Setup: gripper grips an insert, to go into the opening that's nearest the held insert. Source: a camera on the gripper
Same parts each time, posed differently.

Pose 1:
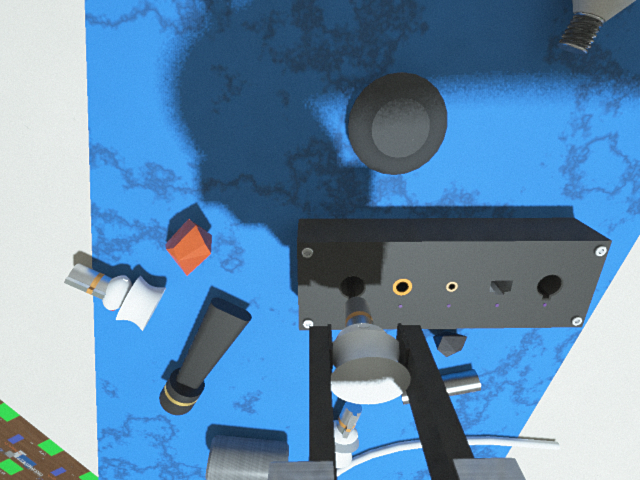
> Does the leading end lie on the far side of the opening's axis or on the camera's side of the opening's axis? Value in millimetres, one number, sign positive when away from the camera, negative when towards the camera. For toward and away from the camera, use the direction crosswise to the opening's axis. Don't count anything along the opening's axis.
0.0

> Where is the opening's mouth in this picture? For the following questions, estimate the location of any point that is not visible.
(352, 287)

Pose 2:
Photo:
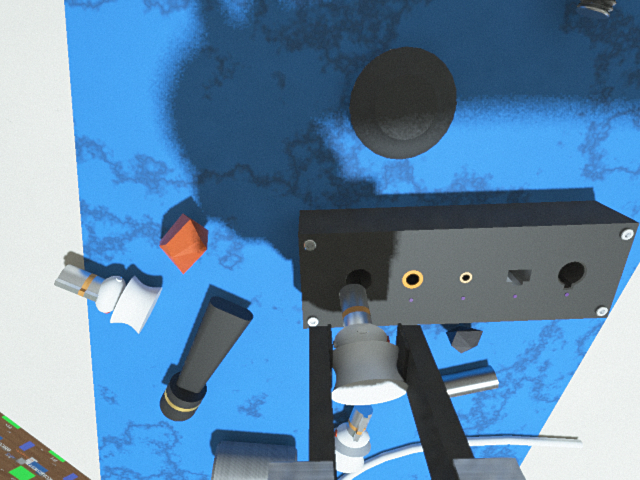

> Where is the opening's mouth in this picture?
(359, 281)

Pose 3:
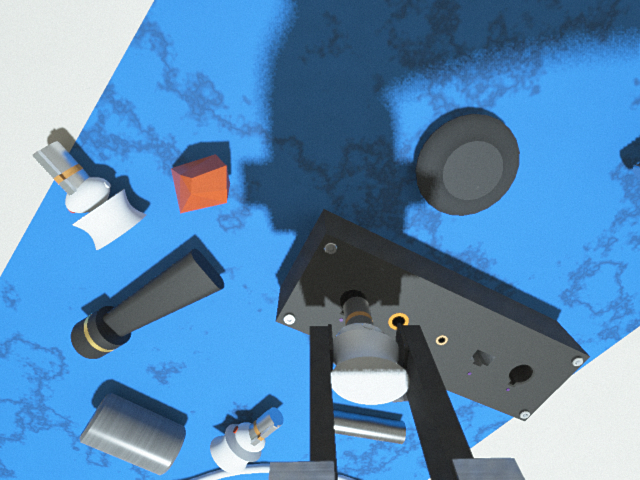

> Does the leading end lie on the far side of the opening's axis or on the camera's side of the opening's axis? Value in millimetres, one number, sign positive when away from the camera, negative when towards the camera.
+2.2

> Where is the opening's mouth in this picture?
(352, 301)
